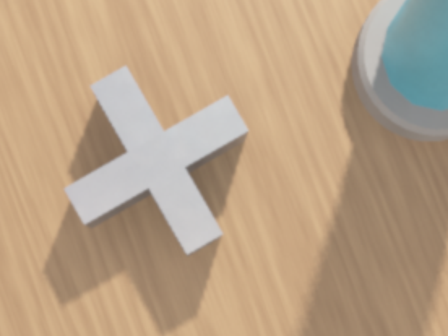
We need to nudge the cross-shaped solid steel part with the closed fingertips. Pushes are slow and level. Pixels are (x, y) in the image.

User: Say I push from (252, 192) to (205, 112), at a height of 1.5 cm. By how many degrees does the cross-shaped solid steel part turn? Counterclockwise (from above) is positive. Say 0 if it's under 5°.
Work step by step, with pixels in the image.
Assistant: In the image, it goes mostly up.
The center of mass is at (157, 163).
The push's line passes right of the center of mass.
Pushing up, right of the center of mass, turns it counterclockwise.
Answer: 27
